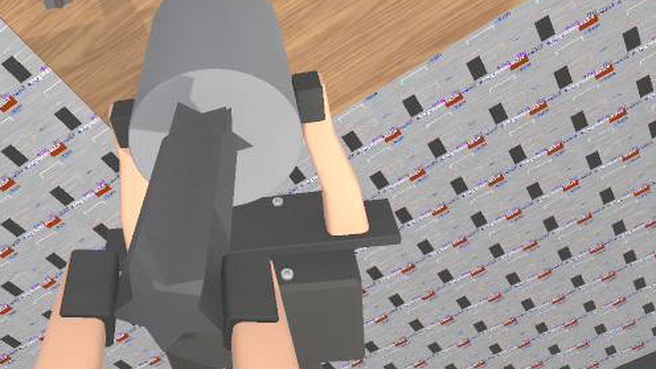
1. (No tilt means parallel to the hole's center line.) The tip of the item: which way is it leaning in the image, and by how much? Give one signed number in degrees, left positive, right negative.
-5°

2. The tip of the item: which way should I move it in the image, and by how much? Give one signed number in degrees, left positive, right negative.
5°

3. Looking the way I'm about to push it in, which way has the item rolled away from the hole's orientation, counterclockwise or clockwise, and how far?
Clockwise, 11°.

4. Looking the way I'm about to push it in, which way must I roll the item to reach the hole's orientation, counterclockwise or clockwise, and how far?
Counterclockwise, 11°.

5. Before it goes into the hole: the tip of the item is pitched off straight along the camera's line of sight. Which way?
Away from the lens

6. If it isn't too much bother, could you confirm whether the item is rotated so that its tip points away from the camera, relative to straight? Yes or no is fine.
Yes

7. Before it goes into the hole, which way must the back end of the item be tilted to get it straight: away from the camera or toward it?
The back end must be tilted 6° away from the camera.

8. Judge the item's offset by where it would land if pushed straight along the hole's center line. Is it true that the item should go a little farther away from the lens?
Yes

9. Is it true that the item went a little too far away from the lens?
No

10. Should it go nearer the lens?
No

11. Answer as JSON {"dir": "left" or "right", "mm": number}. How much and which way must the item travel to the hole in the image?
{"dir": "right", "mm": 3}

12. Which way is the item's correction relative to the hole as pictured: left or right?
Right
